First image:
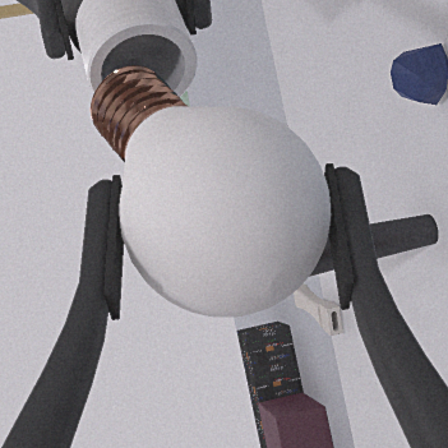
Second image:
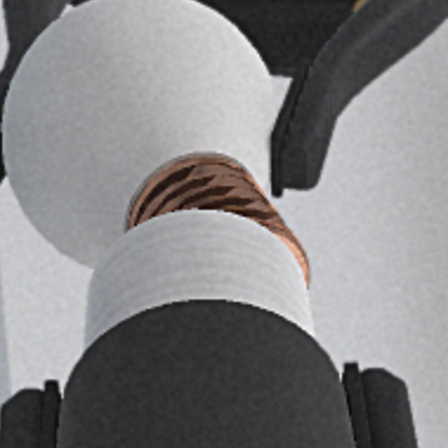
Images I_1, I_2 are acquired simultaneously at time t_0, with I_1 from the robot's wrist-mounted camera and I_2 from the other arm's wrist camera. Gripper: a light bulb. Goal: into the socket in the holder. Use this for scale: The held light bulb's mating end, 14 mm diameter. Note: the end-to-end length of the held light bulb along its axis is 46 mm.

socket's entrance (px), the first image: (143, 71)
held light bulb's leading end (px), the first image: (125, 100)
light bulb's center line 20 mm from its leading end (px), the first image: (184, 166)
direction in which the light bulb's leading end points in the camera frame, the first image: [-0.50, -0.61, 0.62]
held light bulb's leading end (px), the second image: (241, 293)
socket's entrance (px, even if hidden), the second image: (196, 305)
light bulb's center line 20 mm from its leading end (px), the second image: (174, 188)
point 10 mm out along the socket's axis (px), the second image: (193, 246)
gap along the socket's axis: 4.3 mm
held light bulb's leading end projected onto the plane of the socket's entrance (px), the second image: (244, 319)
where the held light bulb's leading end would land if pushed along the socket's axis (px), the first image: (121, 84)
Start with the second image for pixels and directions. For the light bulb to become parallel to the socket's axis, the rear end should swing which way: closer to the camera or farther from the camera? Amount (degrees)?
3° farther
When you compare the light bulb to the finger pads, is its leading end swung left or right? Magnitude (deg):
30° right
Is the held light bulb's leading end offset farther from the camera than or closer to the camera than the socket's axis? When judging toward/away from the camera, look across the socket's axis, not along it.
farther
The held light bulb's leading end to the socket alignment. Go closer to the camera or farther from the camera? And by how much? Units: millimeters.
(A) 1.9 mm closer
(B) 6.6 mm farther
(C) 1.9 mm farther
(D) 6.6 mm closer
A
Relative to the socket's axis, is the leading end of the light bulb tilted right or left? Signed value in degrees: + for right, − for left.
17
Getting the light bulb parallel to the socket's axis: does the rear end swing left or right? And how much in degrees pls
17° right
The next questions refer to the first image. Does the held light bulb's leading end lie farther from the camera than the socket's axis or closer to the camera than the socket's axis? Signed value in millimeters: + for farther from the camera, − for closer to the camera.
1.4
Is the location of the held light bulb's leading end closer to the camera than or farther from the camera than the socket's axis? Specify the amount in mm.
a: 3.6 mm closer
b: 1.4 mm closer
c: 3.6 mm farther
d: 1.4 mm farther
d
